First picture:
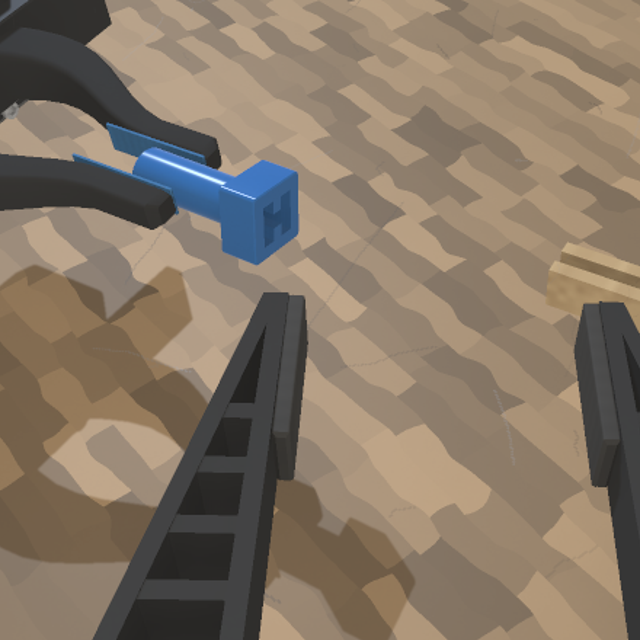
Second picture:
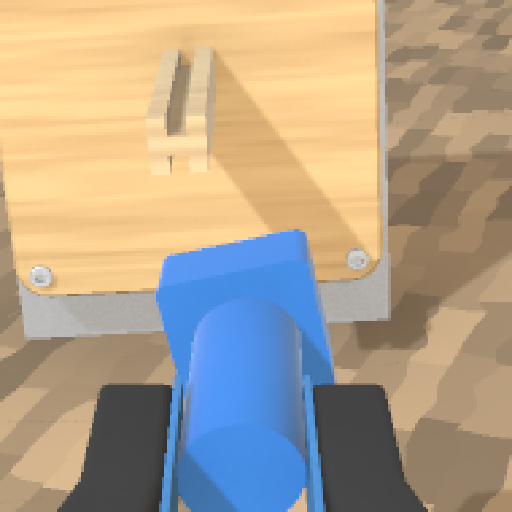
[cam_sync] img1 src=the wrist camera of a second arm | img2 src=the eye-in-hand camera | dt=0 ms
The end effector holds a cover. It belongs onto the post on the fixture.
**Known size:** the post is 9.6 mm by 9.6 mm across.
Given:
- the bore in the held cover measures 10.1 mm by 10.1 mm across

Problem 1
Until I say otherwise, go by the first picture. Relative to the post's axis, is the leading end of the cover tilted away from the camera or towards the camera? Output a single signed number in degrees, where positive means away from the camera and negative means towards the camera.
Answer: -1
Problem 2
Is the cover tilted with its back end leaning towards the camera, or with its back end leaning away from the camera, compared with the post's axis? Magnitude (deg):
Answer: 1 degree away
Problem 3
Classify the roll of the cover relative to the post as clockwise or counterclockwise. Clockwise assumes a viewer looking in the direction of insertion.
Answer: counterclockwise
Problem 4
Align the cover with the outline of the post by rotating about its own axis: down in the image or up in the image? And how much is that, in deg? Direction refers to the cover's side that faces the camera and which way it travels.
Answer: 10 degrees down
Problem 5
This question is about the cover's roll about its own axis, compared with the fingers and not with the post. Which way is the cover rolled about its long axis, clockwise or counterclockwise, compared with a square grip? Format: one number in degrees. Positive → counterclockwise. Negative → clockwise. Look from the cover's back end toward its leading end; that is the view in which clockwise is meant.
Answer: 13
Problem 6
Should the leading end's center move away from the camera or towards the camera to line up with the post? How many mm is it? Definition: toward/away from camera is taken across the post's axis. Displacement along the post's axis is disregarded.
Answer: 7 mm away
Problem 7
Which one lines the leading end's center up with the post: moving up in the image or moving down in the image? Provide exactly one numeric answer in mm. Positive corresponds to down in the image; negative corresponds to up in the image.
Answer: -9
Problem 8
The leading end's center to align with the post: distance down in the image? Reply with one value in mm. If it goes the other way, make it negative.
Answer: -9
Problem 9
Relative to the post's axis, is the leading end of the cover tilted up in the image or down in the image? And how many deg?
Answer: 1 degree down
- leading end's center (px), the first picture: (277, 218)
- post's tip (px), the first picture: (556, 273)
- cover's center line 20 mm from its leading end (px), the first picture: (205, 191)
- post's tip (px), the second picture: (177, 145)
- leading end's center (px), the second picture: (248, 307)
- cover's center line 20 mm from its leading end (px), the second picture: (244, 389)
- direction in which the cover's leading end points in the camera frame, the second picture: [0.03, -0.37, 0.93]
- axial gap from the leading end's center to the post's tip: 62 mm
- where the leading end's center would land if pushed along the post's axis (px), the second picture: (247, 148)
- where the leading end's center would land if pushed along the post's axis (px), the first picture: (534, 310)
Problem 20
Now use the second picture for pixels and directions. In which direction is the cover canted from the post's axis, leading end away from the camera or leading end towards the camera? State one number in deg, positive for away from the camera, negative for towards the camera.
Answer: 0
